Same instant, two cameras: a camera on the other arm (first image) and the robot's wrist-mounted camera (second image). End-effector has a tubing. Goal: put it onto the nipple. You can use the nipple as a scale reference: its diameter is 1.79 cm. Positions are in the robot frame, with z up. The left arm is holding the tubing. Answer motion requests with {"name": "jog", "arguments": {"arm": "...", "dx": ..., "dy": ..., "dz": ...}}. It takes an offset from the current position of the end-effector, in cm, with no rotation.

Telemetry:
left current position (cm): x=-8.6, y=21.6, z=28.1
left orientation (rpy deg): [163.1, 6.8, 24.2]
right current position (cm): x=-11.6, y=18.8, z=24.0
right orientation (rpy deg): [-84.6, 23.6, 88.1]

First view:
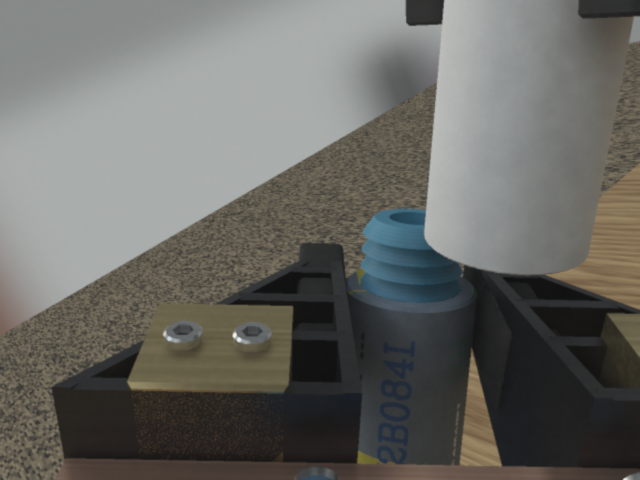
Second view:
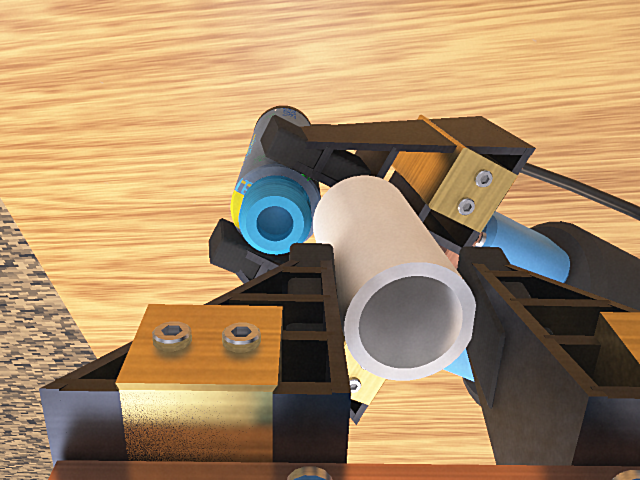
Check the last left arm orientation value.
[163.1, 6.8, 24.2]
